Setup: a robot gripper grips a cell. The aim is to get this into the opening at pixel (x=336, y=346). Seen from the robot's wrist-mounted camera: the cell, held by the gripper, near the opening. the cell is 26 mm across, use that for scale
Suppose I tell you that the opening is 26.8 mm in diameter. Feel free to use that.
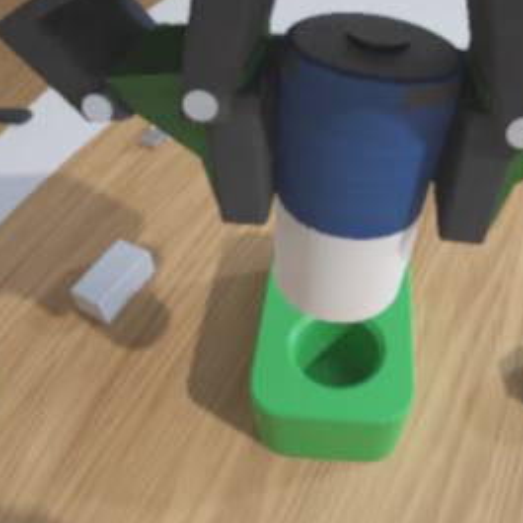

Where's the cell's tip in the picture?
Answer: (337, 271)
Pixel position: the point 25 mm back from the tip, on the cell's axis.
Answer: (353, 175)
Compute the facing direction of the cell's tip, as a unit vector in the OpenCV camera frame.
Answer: [-0.12, 0.58, 0.81]
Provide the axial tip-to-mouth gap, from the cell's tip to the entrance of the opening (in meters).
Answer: 0.0521
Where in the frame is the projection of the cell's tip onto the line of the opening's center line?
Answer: (345, 219)
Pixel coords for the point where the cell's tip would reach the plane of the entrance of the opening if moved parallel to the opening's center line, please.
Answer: (330, 392)
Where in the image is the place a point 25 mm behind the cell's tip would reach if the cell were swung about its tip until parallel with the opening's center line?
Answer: (342, 173)
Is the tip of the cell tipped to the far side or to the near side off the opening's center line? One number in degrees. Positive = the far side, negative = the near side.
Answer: 1
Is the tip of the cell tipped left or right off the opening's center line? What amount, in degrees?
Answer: 4° left
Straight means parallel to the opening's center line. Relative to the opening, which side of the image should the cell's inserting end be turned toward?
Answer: Right
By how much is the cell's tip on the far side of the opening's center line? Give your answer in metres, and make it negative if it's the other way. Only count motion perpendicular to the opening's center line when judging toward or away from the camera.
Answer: -0.0162
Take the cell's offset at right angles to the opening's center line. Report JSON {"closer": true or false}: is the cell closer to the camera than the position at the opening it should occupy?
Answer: {"closer": true}
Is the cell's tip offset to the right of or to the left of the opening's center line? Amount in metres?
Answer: 0.0011 m left
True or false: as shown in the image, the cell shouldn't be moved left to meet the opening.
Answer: True
